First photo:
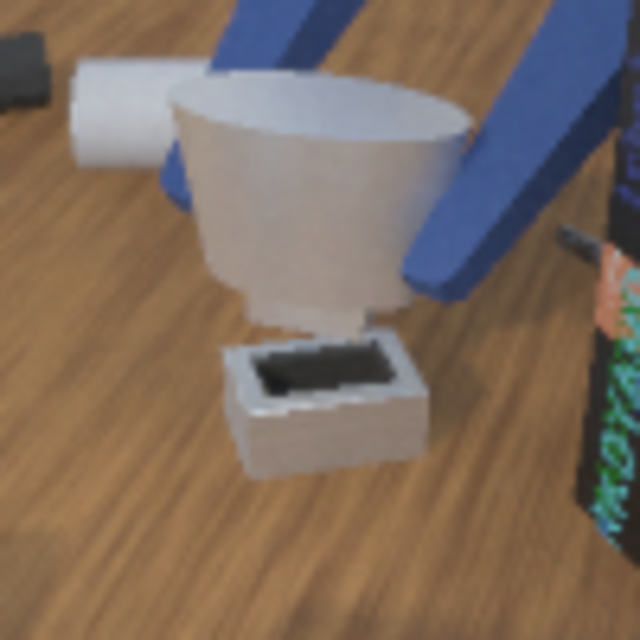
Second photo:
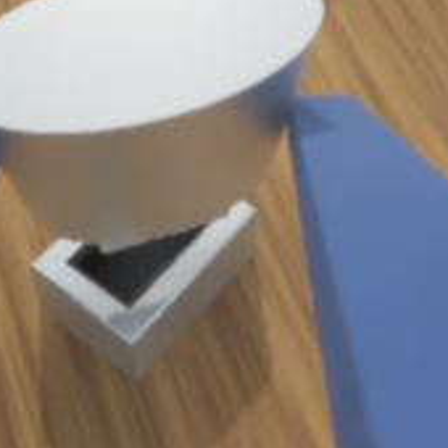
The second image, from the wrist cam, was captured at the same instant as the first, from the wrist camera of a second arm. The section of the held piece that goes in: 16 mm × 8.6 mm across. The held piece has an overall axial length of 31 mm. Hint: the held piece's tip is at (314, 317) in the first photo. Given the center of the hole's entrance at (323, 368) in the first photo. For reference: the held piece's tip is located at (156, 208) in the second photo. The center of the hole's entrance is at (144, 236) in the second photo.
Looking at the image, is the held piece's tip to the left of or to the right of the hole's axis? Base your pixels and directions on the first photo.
left
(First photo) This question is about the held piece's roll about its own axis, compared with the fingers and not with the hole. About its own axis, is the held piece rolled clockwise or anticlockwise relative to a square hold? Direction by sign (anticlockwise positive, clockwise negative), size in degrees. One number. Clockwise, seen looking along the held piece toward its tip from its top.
+18
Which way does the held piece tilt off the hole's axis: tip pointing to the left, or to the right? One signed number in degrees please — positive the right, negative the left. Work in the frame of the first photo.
0
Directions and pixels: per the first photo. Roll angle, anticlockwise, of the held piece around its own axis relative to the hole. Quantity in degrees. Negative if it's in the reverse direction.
-32
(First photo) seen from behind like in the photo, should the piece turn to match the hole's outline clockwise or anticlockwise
anticlockwise
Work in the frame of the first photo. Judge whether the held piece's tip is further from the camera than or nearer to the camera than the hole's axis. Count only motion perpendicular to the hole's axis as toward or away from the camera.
further
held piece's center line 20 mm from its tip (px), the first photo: (315, 182)
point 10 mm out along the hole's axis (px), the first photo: (323, 304)
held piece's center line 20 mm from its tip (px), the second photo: (147, 107)
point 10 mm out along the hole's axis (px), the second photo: (140, 192)
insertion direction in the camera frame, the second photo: [-0.01, 0.58, 0.81]
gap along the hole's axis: 7.1 mm
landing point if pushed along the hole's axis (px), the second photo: (159, 239)
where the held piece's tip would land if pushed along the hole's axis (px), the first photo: (314, 362)
